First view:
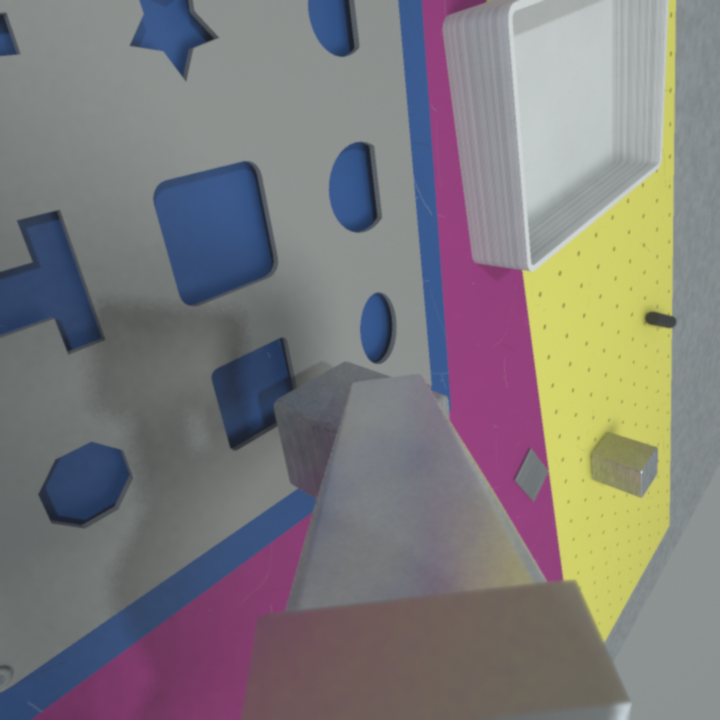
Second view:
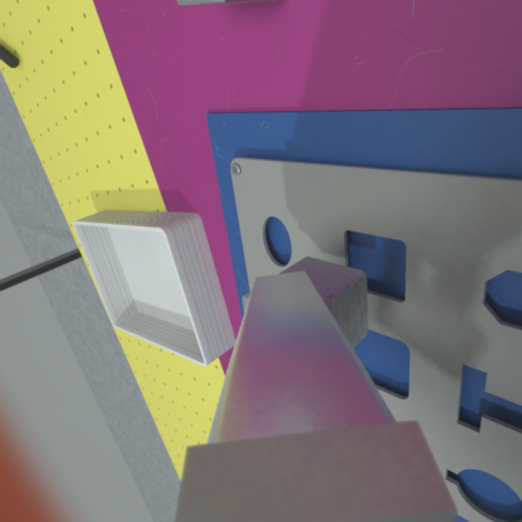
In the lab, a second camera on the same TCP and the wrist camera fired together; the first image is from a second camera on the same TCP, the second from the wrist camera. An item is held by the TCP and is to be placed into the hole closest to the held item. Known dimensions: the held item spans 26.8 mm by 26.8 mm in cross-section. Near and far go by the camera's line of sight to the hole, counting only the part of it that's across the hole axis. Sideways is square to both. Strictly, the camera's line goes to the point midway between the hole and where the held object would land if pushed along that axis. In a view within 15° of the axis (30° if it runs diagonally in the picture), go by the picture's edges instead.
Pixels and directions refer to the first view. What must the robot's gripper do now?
It's lined up and straight, so guide it straight in.
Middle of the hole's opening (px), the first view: (259, 393)
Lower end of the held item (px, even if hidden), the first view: (319, 421)
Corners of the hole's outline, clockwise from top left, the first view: (209, 371), (286, 334), (301, 411), (231, 453)
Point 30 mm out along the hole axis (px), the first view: (325, 423)
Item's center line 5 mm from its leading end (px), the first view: (331, 427)
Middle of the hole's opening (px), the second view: (374, 266)
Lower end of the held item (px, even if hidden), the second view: (336, 294)
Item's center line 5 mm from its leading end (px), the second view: (328, 300)
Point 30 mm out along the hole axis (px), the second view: (332, 299)
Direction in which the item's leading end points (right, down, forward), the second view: [0.68, -0.39, 0.62]
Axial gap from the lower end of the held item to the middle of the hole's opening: 27.3 mm
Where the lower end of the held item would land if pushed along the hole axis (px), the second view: (374, 265)
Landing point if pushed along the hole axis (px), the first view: (259, 394)
